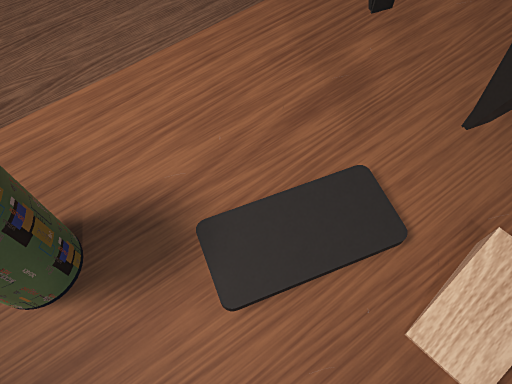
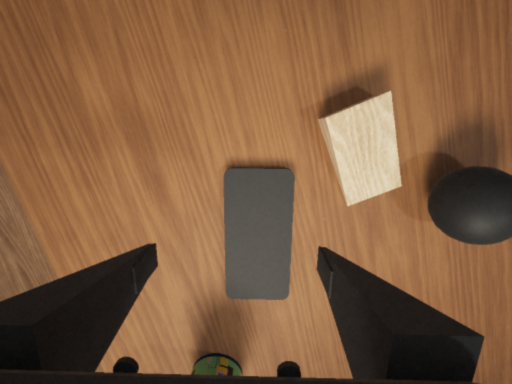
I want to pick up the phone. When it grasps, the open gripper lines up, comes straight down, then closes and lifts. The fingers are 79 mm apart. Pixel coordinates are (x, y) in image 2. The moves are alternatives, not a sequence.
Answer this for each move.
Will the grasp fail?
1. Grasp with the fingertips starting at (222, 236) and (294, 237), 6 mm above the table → No
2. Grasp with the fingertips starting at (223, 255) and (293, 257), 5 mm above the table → No
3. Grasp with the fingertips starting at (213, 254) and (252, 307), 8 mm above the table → Yes
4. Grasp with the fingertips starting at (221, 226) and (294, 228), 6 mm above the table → No
